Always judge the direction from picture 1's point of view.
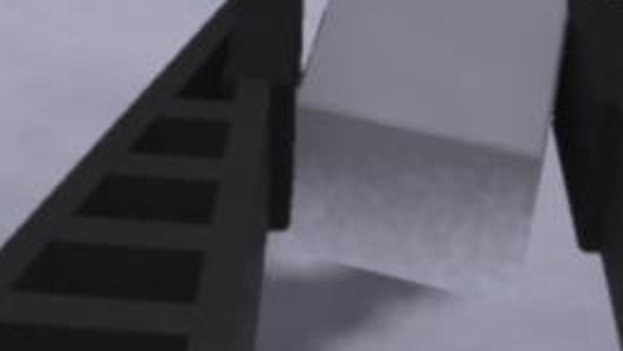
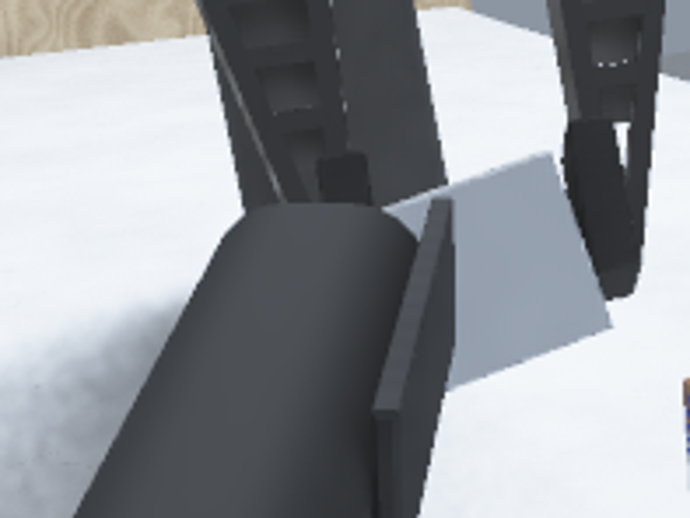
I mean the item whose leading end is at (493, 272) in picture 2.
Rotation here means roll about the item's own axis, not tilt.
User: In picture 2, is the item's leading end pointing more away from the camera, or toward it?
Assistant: Toward
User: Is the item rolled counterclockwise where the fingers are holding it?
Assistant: No
